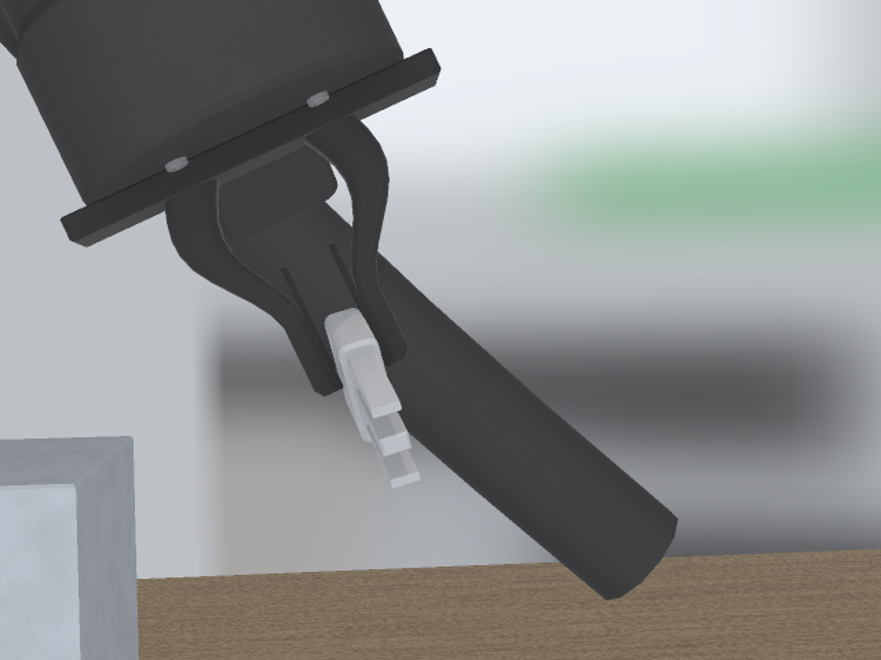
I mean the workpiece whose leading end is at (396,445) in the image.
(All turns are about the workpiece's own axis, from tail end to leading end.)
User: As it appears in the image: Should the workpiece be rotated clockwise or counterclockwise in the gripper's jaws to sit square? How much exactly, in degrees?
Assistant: 9 deg counterclockwise
